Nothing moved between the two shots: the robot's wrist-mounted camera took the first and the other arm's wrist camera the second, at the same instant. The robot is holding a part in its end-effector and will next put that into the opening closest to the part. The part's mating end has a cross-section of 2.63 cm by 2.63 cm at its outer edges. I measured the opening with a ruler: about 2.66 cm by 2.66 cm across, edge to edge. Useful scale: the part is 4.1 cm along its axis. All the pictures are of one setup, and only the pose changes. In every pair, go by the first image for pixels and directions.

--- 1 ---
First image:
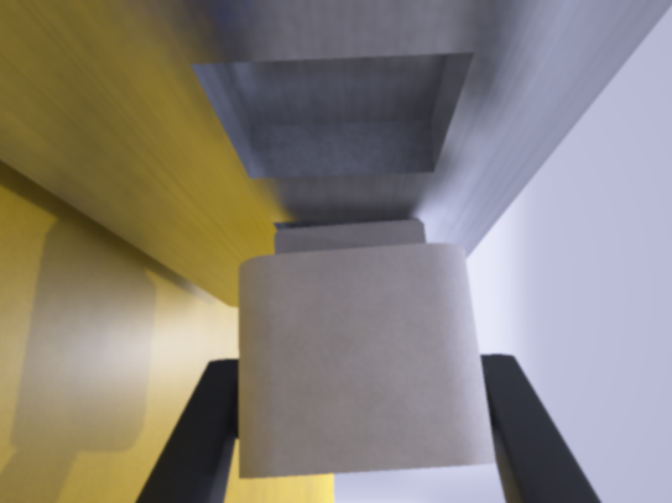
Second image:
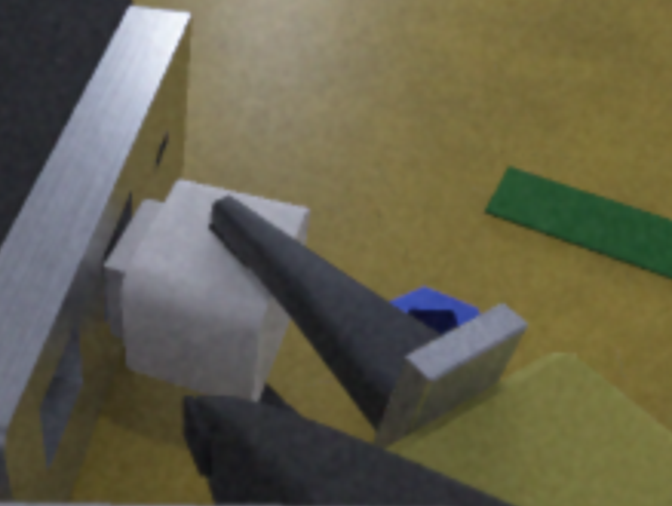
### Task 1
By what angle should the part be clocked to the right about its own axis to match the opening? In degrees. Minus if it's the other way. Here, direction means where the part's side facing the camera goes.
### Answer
0
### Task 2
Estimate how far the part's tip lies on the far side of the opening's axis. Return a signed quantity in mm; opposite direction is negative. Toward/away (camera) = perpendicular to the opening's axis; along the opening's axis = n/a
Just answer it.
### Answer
-3.5
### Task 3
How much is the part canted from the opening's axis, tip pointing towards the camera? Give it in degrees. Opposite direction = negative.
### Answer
-7

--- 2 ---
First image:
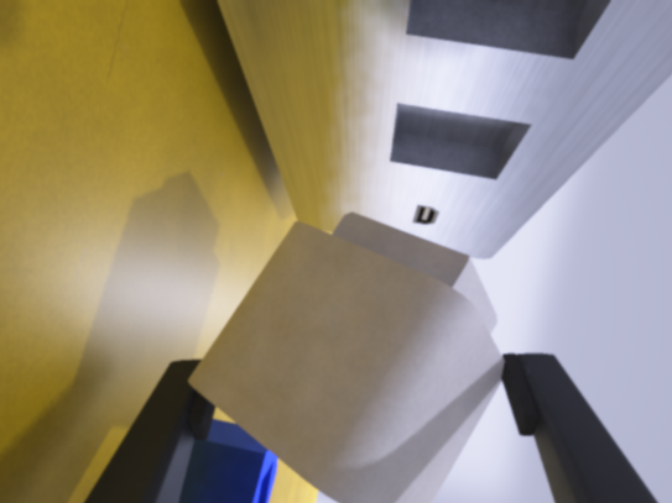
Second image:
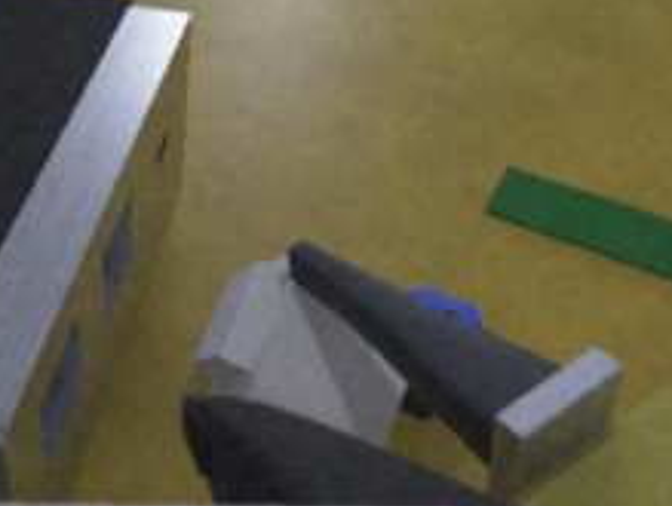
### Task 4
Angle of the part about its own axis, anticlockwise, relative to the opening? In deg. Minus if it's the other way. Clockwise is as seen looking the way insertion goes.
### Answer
27
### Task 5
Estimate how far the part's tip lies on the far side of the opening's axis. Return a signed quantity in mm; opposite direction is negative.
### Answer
-10.4

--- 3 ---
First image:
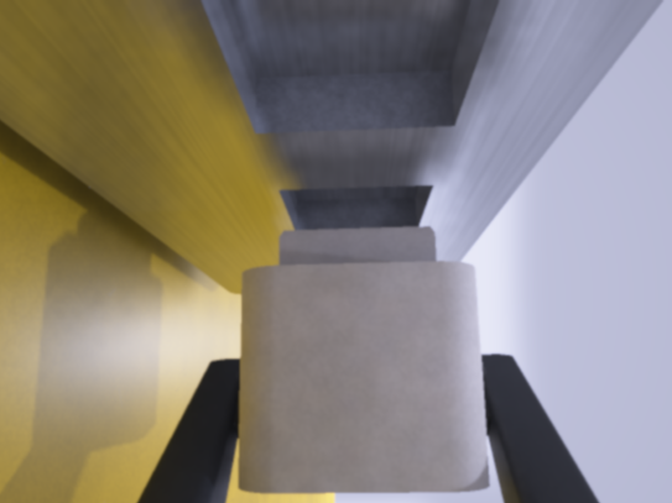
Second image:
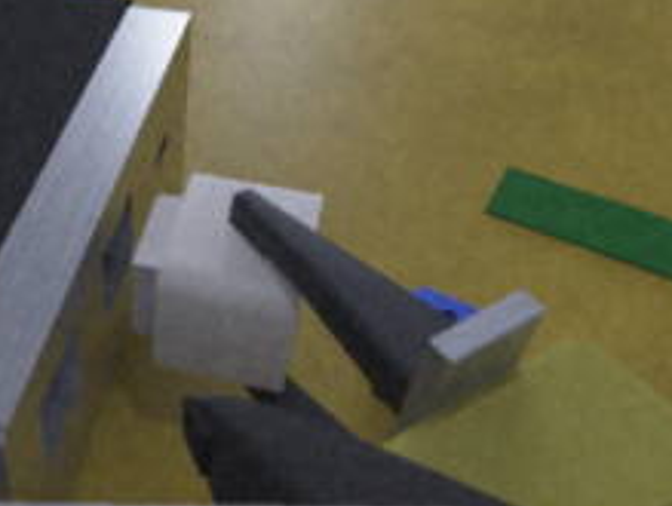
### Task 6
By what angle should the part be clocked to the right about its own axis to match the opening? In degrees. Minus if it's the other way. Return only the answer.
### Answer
0
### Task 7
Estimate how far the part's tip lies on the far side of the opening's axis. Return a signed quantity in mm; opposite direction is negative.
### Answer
0.0
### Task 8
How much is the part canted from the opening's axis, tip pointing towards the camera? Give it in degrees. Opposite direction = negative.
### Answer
0

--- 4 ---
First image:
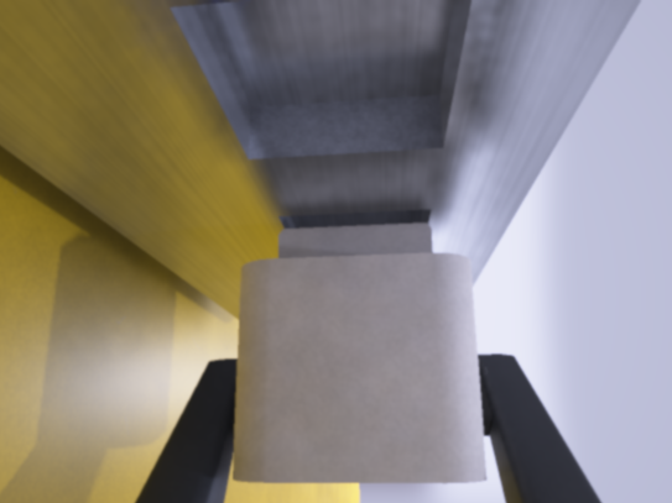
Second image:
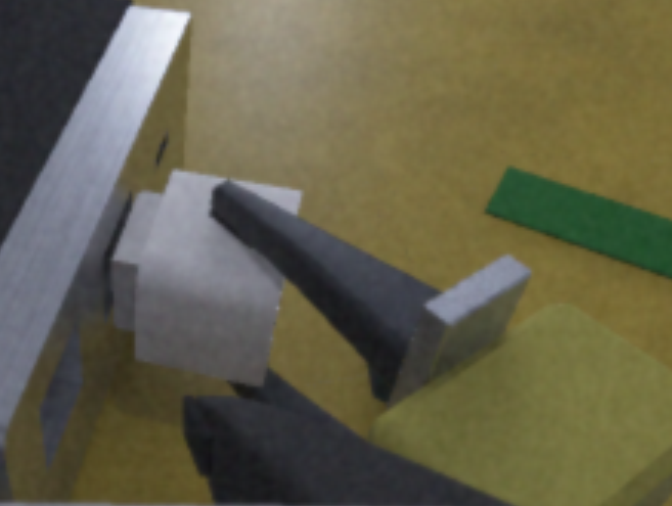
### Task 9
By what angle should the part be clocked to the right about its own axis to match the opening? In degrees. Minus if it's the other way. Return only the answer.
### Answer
0
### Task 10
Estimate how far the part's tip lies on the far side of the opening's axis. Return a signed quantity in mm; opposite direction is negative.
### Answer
-0.1
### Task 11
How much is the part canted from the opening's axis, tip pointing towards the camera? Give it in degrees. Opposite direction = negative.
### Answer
1

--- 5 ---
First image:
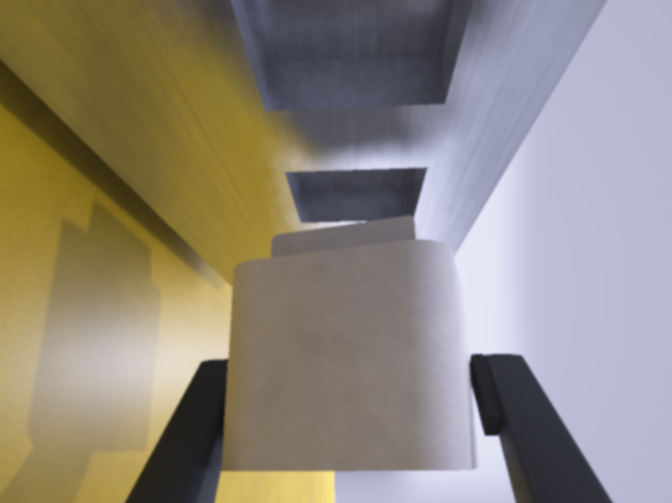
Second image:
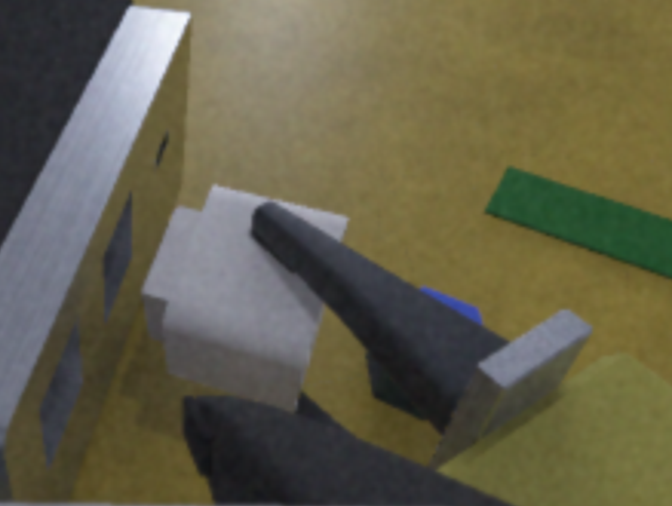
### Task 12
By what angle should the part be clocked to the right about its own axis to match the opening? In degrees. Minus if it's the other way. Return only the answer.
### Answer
15
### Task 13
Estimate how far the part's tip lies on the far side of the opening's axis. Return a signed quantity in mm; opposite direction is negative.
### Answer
-2.9
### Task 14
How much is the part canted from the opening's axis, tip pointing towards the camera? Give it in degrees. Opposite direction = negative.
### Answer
-5
